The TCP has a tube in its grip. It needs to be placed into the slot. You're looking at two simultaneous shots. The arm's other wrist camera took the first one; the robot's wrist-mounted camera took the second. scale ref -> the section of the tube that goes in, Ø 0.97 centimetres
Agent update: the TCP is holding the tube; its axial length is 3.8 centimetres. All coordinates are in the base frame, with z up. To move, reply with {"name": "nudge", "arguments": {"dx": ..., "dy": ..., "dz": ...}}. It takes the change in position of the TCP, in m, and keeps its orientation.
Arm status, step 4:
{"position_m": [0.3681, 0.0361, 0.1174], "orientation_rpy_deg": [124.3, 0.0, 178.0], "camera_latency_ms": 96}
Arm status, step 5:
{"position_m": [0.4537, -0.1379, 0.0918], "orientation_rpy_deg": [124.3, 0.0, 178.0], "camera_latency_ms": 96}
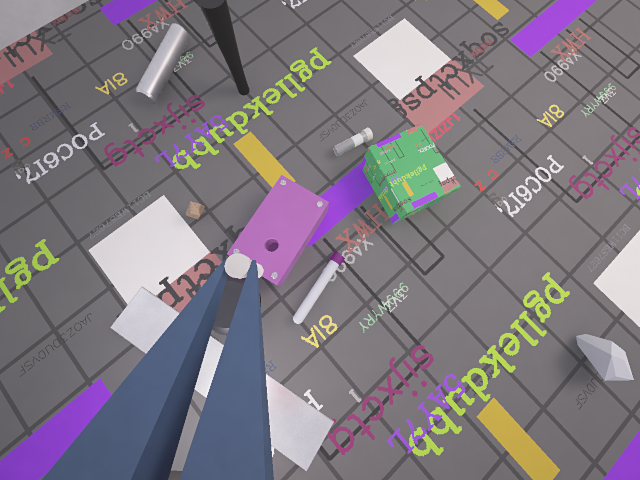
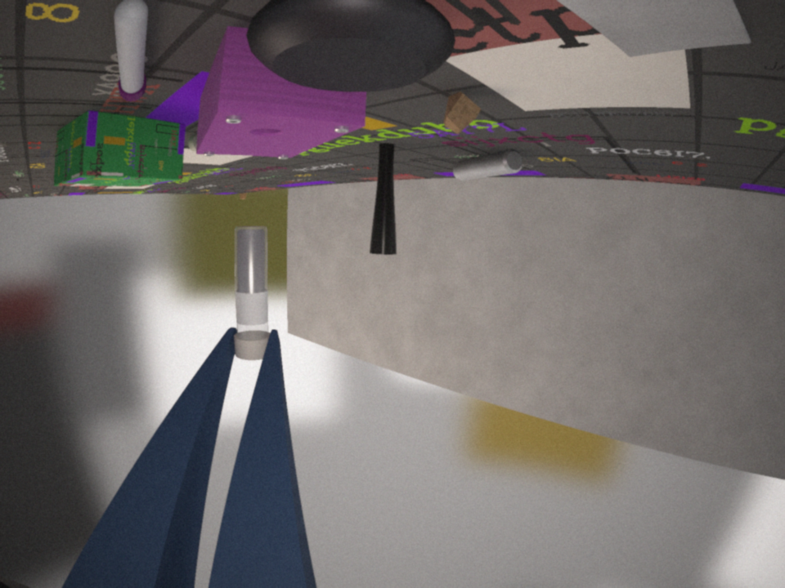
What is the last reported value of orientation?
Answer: [124.3, 0.0, 178.0]

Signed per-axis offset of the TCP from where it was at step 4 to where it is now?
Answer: [0.0856, -0.1740, -0.0256]

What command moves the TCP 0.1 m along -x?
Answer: {"name": "nudge", "arguments": {"dx": -0.1000, "dy": 0.0000, "dz": 0.0000}}
